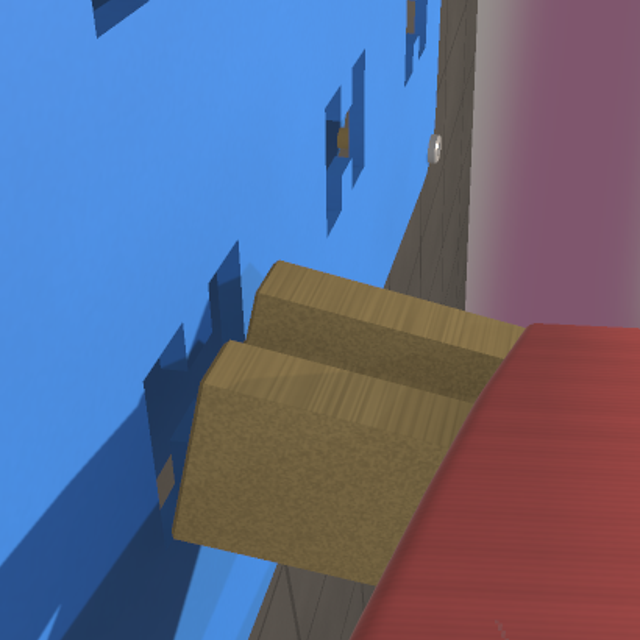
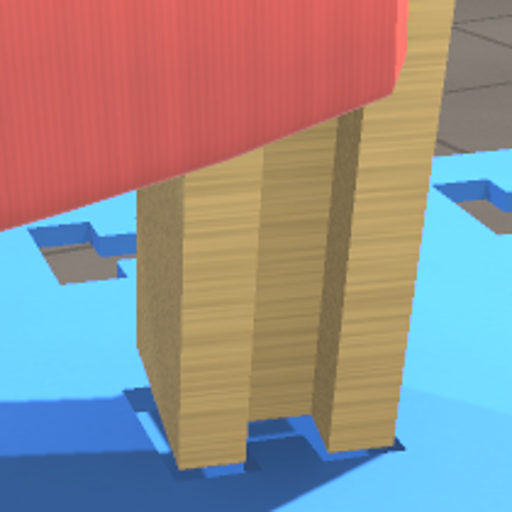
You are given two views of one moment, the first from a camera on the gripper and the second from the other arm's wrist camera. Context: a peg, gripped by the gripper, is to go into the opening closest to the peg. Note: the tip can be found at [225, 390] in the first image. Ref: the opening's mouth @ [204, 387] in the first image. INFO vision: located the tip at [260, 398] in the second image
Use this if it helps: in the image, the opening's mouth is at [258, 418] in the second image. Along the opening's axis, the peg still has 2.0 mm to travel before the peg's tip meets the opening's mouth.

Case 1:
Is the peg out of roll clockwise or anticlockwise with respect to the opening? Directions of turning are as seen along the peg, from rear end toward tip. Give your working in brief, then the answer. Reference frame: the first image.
Across its tip, its midline runs from [211, 457] to [240, 317]
Matched to the opening, that would run from [212, 454] to [238, 320]
So it's rolled about 3° clockwise
=> Clockwise
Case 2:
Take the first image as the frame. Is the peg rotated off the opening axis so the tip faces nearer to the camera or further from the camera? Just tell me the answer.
Nearer
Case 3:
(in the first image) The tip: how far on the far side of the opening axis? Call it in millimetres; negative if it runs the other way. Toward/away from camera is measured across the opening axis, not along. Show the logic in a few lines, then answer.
The first image: tip at [225, 390], opening at [204, 387]
The second image: tip at [260, 398], opening at [258, 418]
Let g be the gap along the axis, d the offset away from the first image's camera, and s the offset downward in the first image
s ≈ 0.1 mm
In the first image it looks 1.9 mm out along the axis: 0.95 g + 0.32 d = 1.9
In the second image it looks 0.2 mm across the axis (right is positive): 0.88 d - 0.48 s = 0.2
Solving: g = 1.9 mm, d = 0.3 mm
=> +0.3
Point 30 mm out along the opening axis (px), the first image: [511, 420]
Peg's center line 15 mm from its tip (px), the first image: [375, 429]
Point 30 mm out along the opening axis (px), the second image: [260, 61]
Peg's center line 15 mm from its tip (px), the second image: [270, 243]
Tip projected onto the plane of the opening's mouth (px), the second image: [260, 419]
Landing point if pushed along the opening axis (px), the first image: [204, 388]
